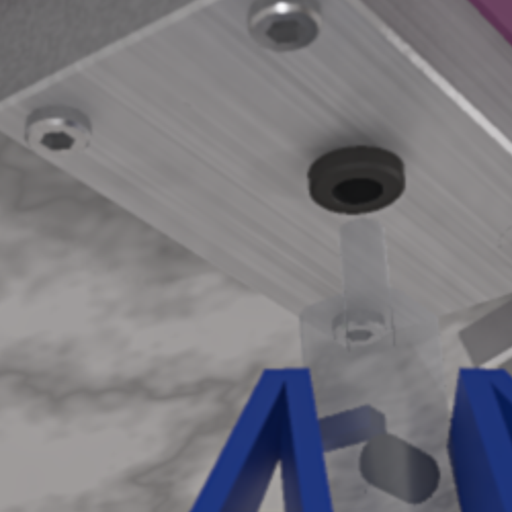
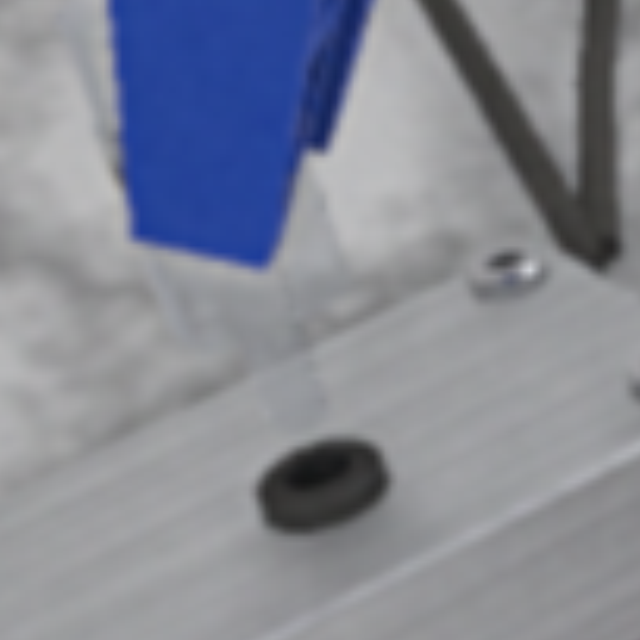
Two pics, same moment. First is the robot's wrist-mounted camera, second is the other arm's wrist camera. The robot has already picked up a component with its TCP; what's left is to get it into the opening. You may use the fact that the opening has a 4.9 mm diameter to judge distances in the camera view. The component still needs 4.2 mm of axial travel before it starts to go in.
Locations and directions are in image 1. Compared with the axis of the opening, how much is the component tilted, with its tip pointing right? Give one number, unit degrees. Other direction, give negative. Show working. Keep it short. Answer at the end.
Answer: Tip at (360, 229)
20 mm back along its center line: (378, 424)
If it were straight, that would be at (378, 424)
The difference has a component of 0.0 px right
At about 11.44 px/mm, that's 0.0 / 11.44 = 0.0 mm
Its rear end leans asin(0.0 / 20) = 0° that way
Answer: 0
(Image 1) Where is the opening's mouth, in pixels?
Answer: (357, 191)
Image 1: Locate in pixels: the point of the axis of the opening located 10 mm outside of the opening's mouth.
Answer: (365, 282)
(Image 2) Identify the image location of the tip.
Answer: (300, 420)
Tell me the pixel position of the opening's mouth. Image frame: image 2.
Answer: (317, 470)
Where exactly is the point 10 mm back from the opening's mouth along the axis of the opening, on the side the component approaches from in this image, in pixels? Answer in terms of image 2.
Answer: (276, 351)
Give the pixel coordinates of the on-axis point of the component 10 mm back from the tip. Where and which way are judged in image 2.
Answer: (258, 299)
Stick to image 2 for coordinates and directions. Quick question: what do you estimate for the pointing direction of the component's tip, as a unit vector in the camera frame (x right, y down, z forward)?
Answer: [0.22, 0.87, 0.43]
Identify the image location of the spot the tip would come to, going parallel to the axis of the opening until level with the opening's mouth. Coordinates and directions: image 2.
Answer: (317, 470)
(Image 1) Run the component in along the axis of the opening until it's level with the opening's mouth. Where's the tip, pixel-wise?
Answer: (357, 191)
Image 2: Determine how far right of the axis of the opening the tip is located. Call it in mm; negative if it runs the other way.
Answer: 0.0
